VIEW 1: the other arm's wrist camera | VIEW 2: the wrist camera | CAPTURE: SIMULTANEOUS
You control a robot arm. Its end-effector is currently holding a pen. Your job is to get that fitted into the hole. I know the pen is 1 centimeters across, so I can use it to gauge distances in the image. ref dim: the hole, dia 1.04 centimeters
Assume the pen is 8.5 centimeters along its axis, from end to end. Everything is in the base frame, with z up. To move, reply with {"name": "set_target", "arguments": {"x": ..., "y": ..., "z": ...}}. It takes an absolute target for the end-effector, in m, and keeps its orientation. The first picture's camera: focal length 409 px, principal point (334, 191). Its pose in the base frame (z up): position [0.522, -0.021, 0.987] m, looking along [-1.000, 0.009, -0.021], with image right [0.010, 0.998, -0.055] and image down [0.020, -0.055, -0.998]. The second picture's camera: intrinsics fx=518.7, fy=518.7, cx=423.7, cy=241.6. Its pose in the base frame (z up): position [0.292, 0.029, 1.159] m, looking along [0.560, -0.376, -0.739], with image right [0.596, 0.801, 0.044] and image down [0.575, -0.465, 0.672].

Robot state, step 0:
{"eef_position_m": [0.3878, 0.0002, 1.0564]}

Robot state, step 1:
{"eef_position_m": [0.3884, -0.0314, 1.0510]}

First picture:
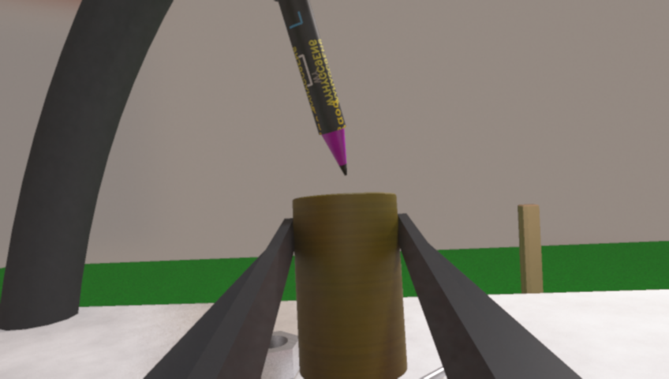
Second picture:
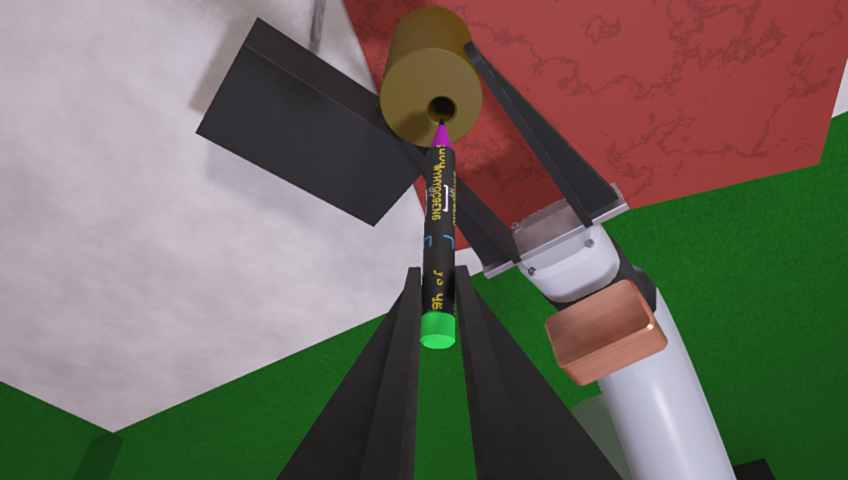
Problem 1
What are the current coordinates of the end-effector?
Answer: [0.3884, -0.0314, 1.0510]

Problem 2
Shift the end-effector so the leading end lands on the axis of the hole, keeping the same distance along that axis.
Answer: {"name": "set_target", "arguments": {"x": 0.3882, "y": -0.0314, "z": 1.0510}}

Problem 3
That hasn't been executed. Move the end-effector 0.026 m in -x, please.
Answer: {"name": "set_target", "arguments": {"x": 0.3624, "y": -0.0314, "z": 1.0510}}

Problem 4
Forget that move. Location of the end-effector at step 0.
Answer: [0.3878, 0.0002, 1.0564]
